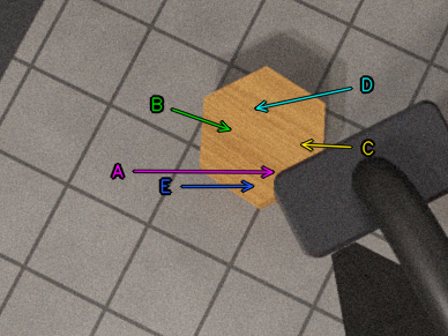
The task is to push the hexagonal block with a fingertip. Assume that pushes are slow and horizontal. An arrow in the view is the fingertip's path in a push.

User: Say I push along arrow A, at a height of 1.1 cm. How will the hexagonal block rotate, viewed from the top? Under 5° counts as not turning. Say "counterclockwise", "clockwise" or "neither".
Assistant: counterclockwise
